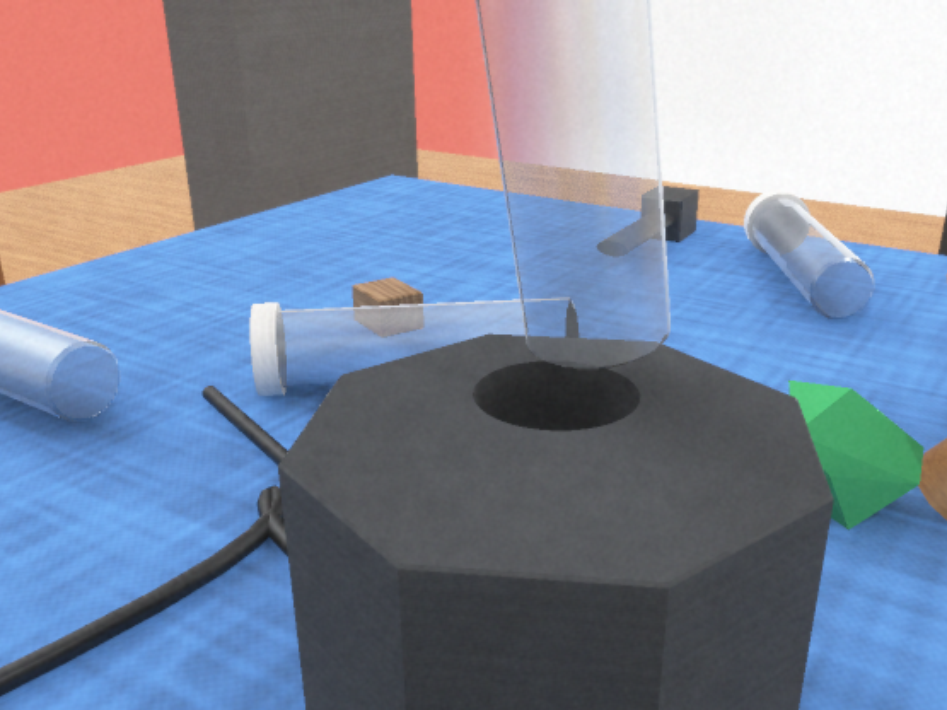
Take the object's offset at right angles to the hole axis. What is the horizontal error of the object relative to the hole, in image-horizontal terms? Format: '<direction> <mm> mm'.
right 6.7 mm

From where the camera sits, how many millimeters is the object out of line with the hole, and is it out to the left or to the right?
6.7 mm, to the right

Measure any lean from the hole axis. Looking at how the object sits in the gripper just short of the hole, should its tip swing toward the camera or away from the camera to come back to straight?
Its tip should swing 7° toward the camera.

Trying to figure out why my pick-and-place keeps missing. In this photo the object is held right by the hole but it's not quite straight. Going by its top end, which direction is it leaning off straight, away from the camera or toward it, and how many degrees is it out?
Toward the camera, 7°

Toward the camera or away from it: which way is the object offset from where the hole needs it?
Away

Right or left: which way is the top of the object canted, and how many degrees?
Left, 8 degrees

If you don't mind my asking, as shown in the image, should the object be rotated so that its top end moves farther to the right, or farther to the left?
Its top end should move 8° farther to the right.
